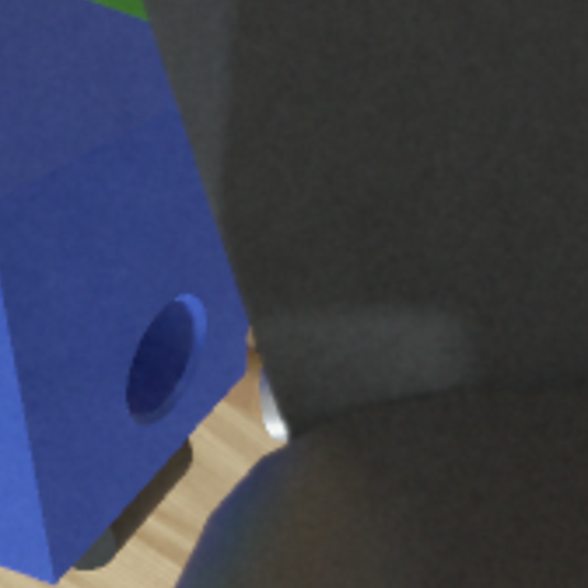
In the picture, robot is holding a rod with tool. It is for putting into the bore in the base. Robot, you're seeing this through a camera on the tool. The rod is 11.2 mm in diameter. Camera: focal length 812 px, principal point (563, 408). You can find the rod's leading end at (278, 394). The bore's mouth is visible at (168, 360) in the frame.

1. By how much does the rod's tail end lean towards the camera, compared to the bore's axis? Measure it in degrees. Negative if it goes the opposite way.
6
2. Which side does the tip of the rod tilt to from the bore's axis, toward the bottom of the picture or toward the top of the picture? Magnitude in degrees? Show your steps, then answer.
Tip at (278, 394)
10 mm back along its center line: (361, 390)
If it were straight, that would be at (357, 422)
The difference has a component of 30.7 px toward the top of the picture
At about 8.37 px/mm, that's 30.7 / 8.37 = 3.7 mm
Its tail end leans asin(3.7 / 10) = 22° that way, so its tip points toward the bottom of the picture
=> Down, 22°
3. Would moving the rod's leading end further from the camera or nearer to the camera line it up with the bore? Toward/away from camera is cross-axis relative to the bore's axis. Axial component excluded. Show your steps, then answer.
Tip at (278, 394), bore at (168, 360)
Gap along the axis ≈ 11.2 mm
Pushed straight in, it lands at (190, 362)
Its miss has a component of 20.5 px further from the camera
Scale that way ≈ 3.78 px/mm
Offset = 20.5 / 3.78 = 5.4 mm
=> Nearer
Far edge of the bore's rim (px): (193, 368)
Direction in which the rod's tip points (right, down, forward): [-1.00, 0.04, 0.03]
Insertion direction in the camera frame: [-0.94, -0.34, -0.02]
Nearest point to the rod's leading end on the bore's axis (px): (262, 393)
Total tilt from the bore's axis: 22°
